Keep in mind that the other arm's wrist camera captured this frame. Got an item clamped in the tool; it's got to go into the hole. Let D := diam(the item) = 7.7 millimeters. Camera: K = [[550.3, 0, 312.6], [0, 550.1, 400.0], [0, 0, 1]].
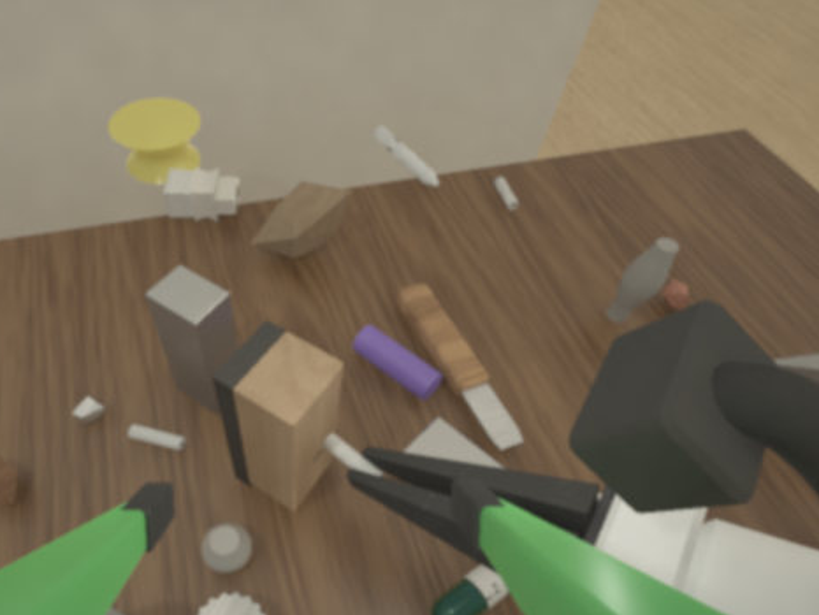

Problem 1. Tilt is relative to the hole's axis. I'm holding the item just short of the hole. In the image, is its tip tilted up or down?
Up
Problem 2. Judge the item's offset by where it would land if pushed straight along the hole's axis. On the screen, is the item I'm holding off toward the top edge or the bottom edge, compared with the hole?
top
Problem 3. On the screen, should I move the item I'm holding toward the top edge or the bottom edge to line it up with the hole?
bottom
